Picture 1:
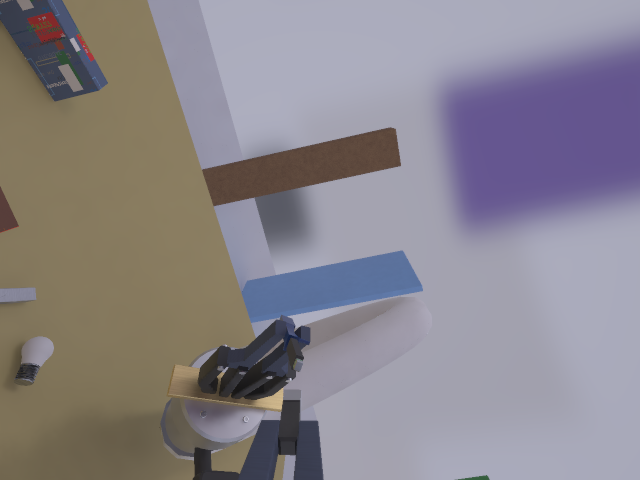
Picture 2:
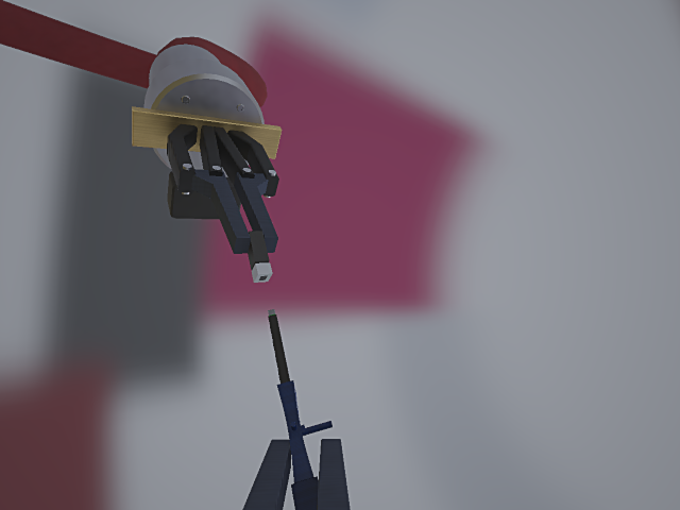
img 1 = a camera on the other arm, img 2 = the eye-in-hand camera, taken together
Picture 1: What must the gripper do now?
Tilt the held fitting's rear end 7 degrees right and 20 degrees towards the camera, pivoting on its leading end. Twist it 21 degrees clockwise, as seen from its rear end. Move the held fitting 0.0013 m left and 0.0029 m away from the camera. Then guide it straight in.

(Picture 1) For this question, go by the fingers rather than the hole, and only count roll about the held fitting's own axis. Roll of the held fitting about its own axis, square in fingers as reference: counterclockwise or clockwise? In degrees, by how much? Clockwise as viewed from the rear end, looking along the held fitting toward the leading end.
Hard to tell from this view: somewhere between 11 degrees clockwise and 18 degrees counterclockwise. A closer look or another angle would help.
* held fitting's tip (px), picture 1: (298, 366)
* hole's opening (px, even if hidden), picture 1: (292, 397)
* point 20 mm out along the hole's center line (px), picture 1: (295, 366)
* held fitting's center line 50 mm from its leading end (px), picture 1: (289, 339)
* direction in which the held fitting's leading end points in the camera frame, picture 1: [0.16, -0.02, -0.99]
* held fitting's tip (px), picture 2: (271, 312)
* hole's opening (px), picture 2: (263, 278)
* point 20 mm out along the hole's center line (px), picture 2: (272, 318)
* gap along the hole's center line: 0.0159 m
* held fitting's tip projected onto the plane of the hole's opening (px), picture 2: (264, 280)
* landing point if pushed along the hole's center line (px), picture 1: (296, 392)
